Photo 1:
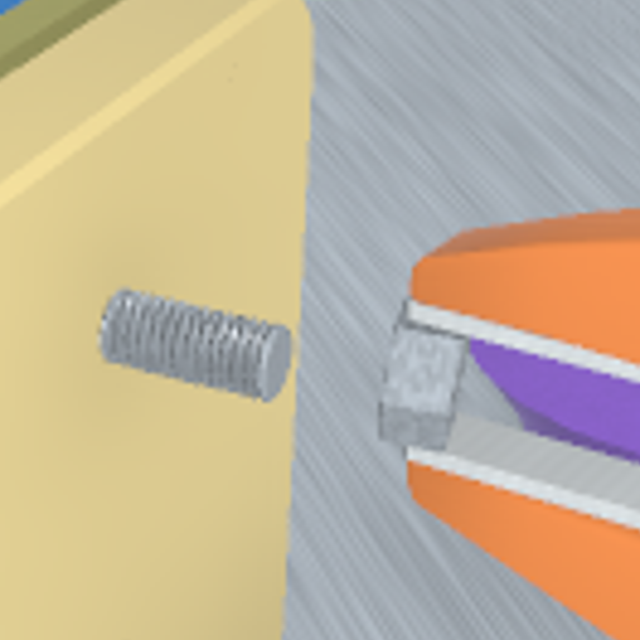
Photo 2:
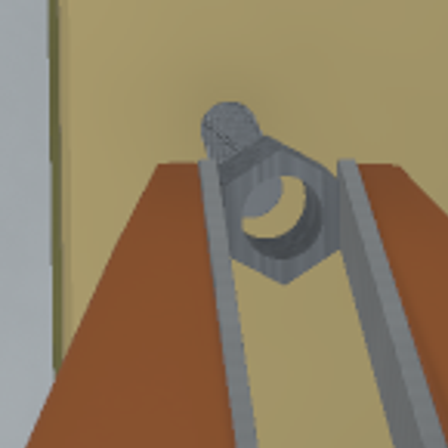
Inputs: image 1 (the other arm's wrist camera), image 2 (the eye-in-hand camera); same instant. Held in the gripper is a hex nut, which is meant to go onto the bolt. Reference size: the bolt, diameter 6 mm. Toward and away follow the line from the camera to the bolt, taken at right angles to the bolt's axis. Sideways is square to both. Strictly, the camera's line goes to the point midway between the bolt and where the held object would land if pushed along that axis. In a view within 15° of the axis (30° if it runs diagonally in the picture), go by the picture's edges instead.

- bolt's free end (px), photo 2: [251, 190]
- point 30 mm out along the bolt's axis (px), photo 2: [332, 406]
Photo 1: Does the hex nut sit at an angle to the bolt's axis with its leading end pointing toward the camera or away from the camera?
toward
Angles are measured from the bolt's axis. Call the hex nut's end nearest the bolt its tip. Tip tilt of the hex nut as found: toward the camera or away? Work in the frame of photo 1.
As found, the tip is tilted 11.5° toward the camera.
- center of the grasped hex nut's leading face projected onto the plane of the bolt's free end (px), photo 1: [296, 343]
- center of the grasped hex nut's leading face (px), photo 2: [266, 198]
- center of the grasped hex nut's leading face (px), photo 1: [391, 366]
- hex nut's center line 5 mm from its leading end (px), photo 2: [282, 217]
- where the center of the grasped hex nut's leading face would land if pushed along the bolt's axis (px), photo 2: [250, 156]
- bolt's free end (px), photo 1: [278, 364]
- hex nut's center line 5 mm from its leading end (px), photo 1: [457, 380]
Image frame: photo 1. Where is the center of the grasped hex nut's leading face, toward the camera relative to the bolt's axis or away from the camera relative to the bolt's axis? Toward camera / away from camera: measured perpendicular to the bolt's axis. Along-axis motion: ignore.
away
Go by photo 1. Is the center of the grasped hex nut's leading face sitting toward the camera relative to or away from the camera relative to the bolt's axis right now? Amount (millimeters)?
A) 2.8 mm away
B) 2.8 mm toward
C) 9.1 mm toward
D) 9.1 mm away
A
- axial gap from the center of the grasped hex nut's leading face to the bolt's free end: 7.7 mm
